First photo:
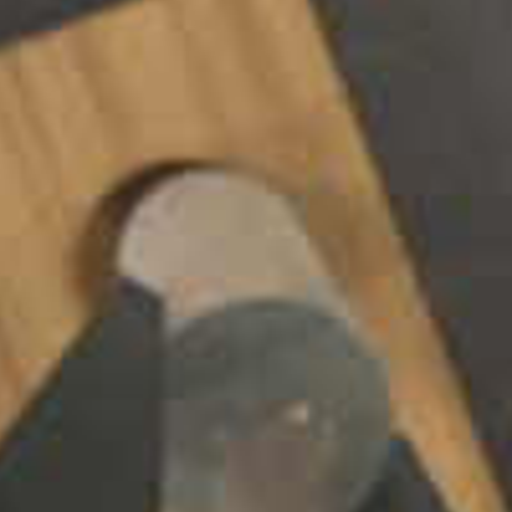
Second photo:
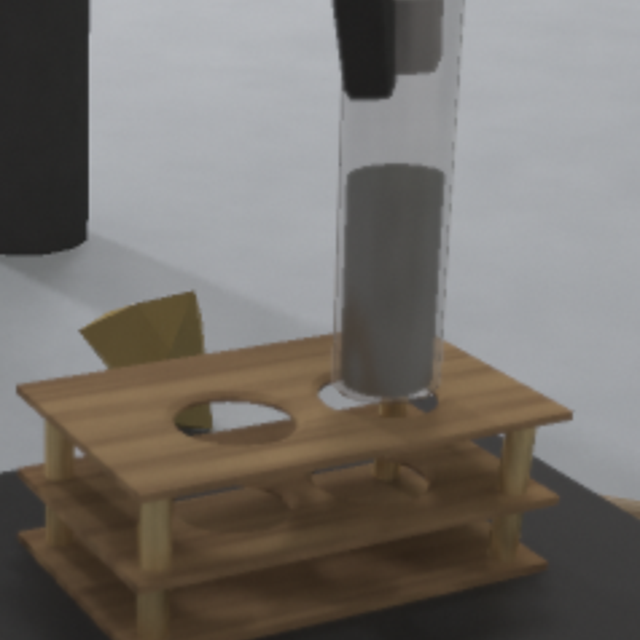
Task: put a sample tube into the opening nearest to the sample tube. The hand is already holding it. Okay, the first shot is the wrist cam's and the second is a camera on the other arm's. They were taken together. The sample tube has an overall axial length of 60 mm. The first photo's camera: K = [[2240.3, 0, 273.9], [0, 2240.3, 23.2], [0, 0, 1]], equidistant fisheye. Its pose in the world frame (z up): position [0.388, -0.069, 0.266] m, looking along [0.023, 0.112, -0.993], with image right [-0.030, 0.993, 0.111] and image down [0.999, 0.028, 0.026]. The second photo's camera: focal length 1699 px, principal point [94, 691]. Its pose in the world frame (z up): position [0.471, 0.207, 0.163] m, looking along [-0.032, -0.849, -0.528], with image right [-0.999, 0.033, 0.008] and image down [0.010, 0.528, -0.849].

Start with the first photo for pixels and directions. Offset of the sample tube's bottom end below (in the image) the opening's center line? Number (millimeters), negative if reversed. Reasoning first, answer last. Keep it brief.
Leading end at [212, 261], opening at [183, 263]
Gap along the axis ≈ 1.7 mm
Pushed straight in, it lands at [210, 258]
Its miss has a component of 4.2 px toward the top of the picture
Scale that way ≈ 10.56 px/mm
Offset = 4.2 / 10.56 = 0.4 mm
=> -0.4
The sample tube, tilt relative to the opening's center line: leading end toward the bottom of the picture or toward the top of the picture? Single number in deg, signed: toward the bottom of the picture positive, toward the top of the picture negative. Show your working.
Leading end at [212, 261]
50 mm back along its center line: [252, 387]
If it were straight, that would be at [271, 353]
The difference has a component of 33.8 px toward the bottom of the picture
At about 13.79 px/mm, that's 33.8 / 13.79 = 2.5 mm
Its rear end leans asin(2.5 / 50) = 3° that way, so its leading end points toward the top of the picture
=> -3
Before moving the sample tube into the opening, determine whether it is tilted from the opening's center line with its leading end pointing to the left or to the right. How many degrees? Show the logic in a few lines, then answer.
Leading end at [212, 261]
50 mm back along its center line: [252, 387]
If it were straight, that would be at [271, 353]
The difference has a component of 19.1 px to the left
At about 14.0 px/mm, that's 19.1 / 14.0 = 1.4 mm
Its rear end leans asin(1.4 / 50) = 2° that way, so its leading end points to the right
=> 2 degrees right
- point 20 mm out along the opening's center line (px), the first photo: [199, 294]
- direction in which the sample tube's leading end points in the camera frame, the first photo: [-0.08, -0.08, 0.99]
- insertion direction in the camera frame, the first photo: [-0.11, -0.03, 0.99]
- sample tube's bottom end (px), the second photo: [385, 387]
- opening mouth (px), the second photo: [378, 391]
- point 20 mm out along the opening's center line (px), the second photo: [391, 272]
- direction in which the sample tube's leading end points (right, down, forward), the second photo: [0.04, 0.86, 0.51]
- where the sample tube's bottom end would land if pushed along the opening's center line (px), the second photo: [384, 397]
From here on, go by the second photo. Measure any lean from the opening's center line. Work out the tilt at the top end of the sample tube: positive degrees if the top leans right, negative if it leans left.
-3°
